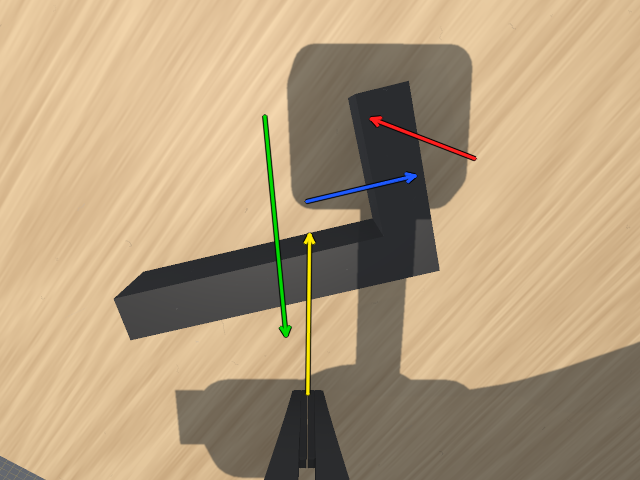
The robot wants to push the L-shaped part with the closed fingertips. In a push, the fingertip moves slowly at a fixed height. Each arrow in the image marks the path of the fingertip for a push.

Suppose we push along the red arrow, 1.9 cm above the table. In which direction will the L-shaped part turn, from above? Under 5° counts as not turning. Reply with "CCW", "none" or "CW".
CCW
